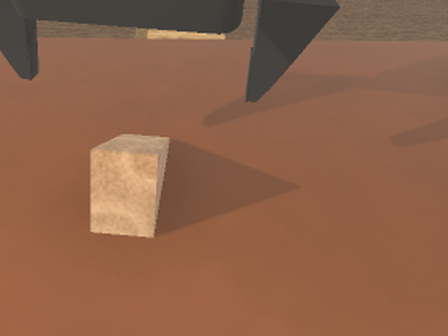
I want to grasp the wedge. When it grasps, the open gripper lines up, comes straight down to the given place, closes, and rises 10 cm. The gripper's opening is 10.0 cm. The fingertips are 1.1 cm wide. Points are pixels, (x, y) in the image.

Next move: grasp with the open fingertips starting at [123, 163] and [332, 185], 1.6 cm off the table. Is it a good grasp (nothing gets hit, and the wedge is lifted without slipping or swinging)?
No
